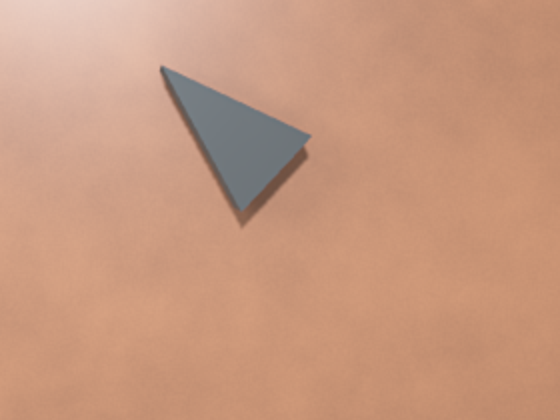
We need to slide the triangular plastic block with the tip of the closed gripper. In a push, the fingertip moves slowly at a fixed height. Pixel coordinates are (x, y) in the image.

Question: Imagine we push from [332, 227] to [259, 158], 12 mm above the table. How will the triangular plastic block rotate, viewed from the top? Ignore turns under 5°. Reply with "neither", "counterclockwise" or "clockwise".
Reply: neither
